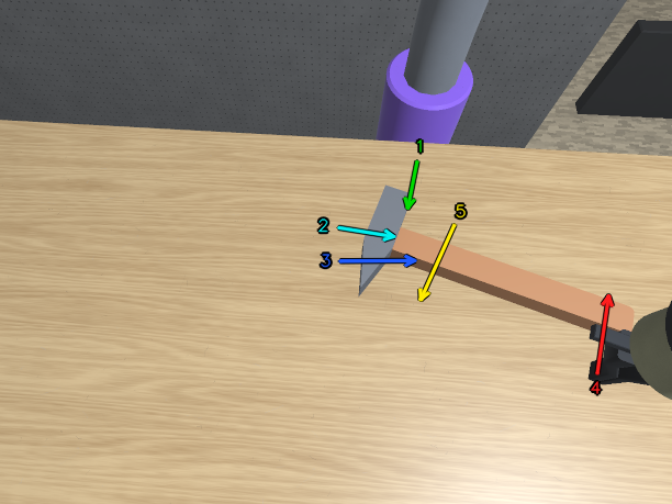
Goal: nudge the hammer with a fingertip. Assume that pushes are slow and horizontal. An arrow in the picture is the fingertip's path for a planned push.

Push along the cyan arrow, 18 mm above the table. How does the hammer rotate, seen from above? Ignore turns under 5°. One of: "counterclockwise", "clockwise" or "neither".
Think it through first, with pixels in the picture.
The push goes from [339, 227] to [393, 236].
In the picture, it goes mostly right.
The center of mass is at [396, 238].
The push's line passes through the center of mass.
Pushing right, through the center of mass, slides it with almost no turn.
Answer: neither
